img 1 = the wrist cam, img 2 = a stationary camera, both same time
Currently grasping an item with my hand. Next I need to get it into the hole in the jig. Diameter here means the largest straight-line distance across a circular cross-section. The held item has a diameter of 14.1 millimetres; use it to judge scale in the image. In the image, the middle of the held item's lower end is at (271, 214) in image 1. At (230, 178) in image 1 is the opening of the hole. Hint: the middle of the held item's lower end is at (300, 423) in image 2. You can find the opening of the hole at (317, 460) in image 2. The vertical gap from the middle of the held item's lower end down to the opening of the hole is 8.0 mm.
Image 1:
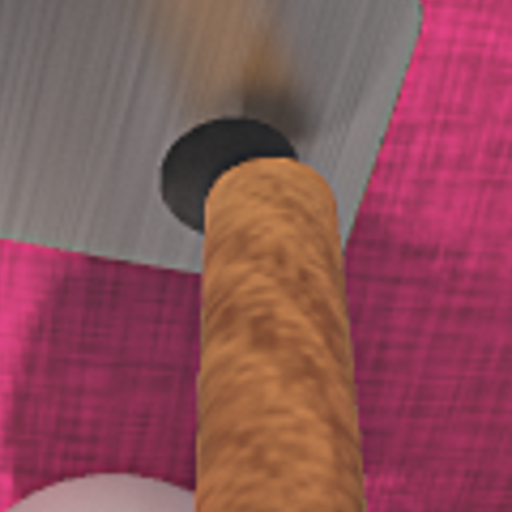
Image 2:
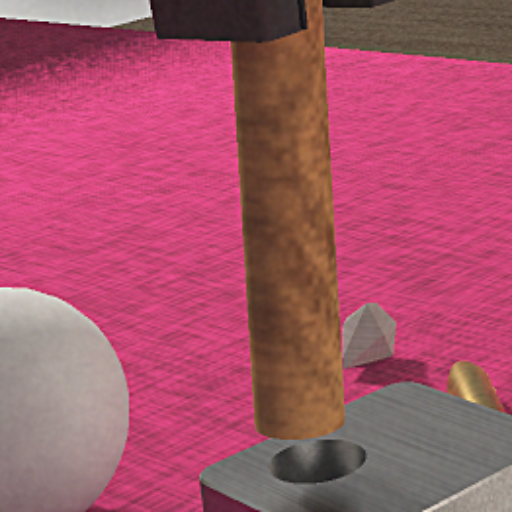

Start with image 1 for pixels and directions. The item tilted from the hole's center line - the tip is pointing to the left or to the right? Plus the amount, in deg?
Right, 5°
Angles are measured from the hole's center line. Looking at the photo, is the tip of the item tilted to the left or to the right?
To the right.
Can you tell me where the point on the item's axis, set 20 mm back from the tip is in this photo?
(275, 329)
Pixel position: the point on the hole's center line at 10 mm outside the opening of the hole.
(238, 229)
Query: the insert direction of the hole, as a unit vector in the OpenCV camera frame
[0.00, -0.38, 0.92]
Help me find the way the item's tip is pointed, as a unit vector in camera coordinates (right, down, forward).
[0.08, -0.38, 0.92]
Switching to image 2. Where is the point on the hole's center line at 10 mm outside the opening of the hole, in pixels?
(310, 401)
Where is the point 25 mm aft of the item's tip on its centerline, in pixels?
(290, 266)
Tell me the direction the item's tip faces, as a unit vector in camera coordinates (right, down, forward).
[0.05, 0.99, 0.13]
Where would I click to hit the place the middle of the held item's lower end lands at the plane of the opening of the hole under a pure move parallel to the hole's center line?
(305, 471)
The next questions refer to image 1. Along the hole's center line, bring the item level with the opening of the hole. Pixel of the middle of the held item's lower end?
(263, 173)
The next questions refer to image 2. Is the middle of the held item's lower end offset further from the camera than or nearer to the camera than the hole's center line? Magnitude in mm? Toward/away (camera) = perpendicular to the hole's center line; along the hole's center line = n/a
Nearer, 3.1 mm
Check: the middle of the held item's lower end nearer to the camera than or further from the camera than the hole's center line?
Nearer
